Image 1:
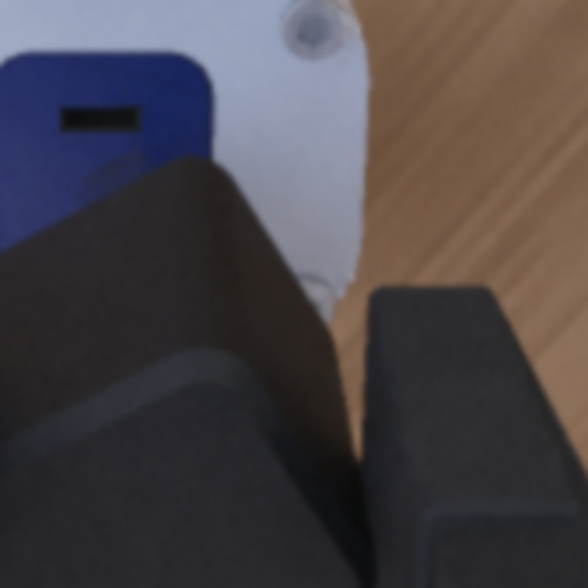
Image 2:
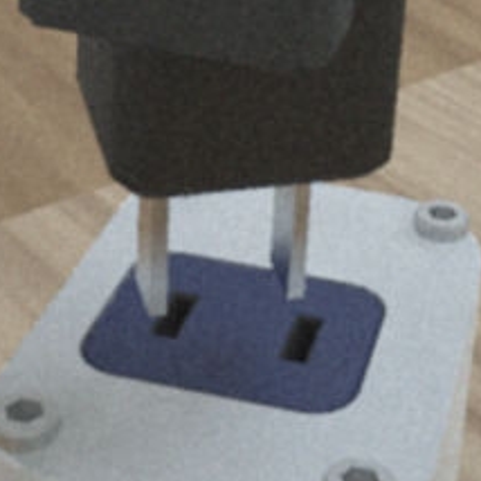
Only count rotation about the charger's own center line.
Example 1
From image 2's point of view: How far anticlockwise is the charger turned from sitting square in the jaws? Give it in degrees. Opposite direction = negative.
30
